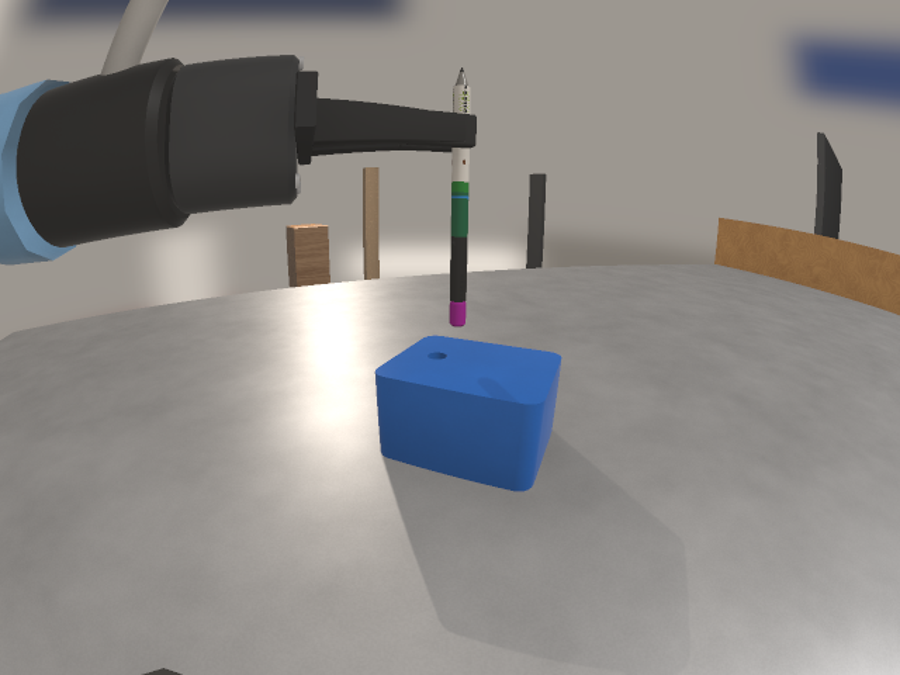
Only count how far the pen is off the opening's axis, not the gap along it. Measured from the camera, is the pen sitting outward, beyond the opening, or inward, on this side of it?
Outward
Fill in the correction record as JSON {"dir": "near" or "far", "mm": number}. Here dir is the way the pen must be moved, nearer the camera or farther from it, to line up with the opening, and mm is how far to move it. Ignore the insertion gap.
{"dir": "near", "mm": 3.1}
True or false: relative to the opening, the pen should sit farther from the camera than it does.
False
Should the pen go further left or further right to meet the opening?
left
